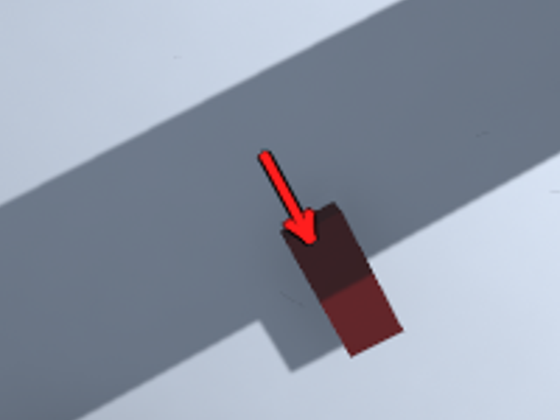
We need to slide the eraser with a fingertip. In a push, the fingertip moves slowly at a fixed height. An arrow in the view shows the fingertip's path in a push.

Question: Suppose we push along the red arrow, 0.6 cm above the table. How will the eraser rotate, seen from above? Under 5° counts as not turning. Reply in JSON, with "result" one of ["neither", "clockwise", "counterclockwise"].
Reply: {"result": "neither"}
